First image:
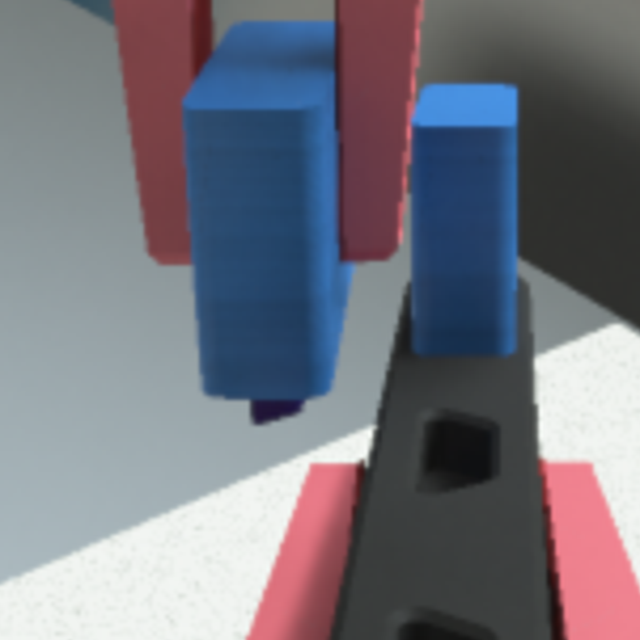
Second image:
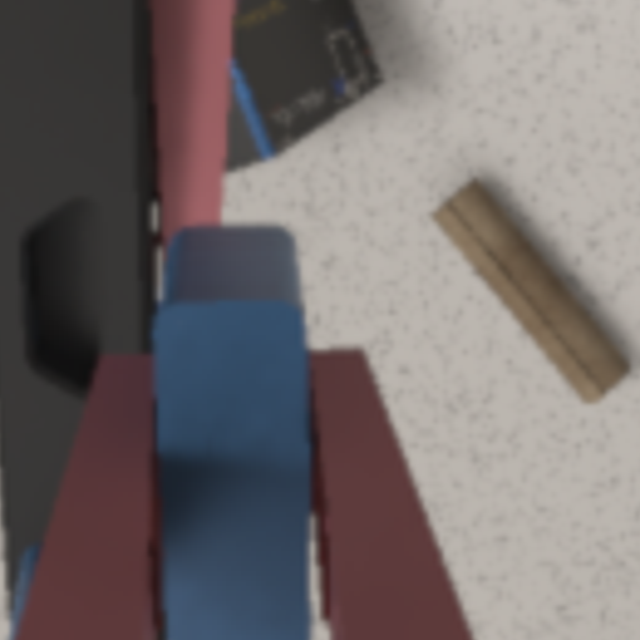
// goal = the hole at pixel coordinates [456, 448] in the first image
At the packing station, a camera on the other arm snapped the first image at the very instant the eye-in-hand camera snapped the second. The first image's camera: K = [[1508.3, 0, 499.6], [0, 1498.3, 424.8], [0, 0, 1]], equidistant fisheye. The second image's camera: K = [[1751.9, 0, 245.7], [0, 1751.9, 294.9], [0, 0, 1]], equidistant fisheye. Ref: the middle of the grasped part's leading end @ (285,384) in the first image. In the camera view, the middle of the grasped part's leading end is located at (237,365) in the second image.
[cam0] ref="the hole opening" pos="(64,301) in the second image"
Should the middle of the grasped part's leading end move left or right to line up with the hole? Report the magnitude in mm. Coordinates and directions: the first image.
Right, 17.5 mm
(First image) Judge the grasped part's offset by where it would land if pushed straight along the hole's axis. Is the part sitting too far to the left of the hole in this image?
Yes
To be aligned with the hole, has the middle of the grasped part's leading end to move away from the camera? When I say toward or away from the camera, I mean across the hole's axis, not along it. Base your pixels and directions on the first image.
No
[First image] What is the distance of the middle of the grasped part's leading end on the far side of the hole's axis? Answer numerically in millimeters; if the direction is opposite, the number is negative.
6.8
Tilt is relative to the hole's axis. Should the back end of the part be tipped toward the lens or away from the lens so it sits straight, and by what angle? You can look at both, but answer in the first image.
Away from the lens, 7°
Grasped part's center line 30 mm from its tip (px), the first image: (274,110)
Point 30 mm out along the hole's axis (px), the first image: (455,160)
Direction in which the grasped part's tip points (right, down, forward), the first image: [-0.02, 0.88, 0.48]
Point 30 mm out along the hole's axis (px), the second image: (37,432)
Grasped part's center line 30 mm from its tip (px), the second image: (235,469)
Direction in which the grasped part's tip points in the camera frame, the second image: [0.00, -0.26, 0.97]
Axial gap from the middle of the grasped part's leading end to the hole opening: 5.0 mm
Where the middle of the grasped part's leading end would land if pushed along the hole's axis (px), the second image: (236,345)
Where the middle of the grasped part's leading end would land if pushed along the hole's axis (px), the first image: (287,428)
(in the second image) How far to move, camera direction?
3.2 mm toward the camera.
